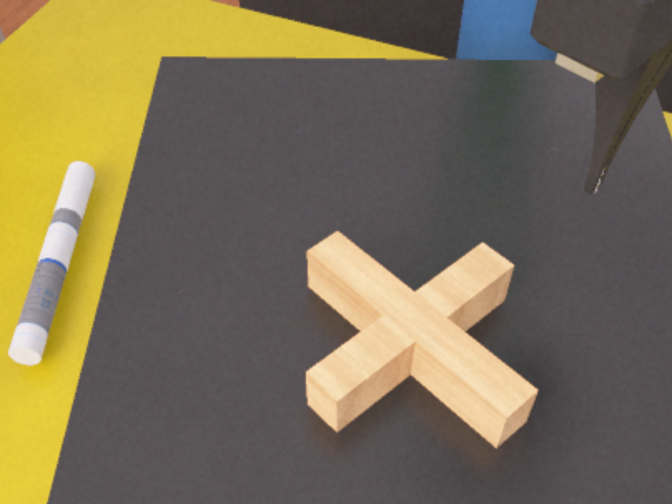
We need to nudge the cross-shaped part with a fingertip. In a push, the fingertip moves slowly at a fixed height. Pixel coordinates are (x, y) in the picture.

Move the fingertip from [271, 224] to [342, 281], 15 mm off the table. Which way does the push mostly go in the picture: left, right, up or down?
right

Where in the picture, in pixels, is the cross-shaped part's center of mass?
[412, 333]

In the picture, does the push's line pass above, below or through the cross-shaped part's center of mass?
Through it

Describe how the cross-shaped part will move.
It slides along with almost no turn.
